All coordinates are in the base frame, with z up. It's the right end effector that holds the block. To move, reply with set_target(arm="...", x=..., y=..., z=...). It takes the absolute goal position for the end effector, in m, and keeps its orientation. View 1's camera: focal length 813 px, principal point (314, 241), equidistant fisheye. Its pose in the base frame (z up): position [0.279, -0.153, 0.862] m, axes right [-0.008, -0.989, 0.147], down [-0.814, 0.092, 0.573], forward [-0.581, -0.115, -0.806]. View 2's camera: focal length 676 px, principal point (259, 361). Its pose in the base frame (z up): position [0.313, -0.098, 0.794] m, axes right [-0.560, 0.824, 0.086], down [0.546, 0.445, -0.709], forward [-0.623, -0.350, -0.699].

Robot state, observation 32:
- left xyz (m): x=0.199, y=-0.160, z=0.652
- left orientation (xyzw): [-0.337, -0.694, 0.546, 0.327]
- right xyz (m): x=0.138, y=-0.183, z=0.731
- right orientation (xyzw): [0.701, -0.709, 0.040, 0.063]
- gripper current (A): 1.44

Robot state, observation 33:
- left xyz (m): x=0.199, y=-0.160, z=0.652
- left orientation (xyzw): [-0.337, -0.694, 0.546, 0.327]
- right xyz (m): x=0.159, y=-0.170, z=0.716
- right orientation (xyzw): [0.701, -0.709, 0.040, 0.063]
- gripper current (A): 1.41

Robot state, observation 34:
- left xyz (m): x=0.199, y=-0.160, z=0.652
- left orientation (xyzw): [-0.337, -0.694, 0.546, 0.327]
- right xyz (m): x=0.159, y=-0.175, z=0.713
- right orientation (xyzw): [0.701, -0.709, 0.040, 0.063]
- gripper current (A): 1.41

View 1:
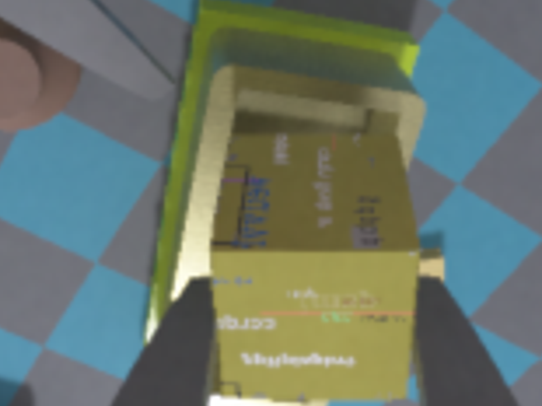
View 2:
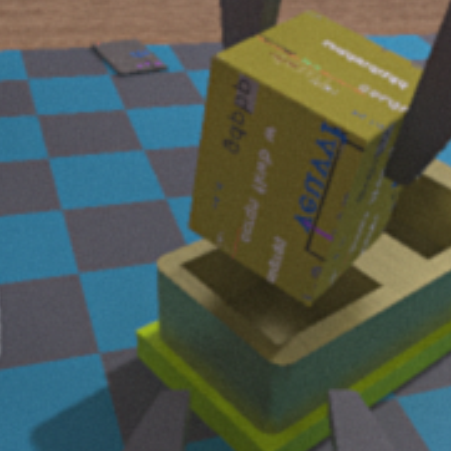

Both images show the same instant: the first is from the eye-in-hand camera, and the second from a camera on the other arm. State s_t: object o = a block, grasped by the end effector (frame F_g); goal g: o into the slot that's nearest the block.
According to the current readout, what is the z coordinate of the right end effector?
0.713 m
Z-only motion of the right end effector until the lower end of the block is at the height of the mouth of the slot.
set_target(arm="right", x=0.159, y=-0.175, z=0.699)
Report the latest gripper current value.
1.41 A
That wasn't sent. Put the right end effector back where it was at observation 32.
set_target(arm="right", x=0.138, y=-0.183, z=0.731)
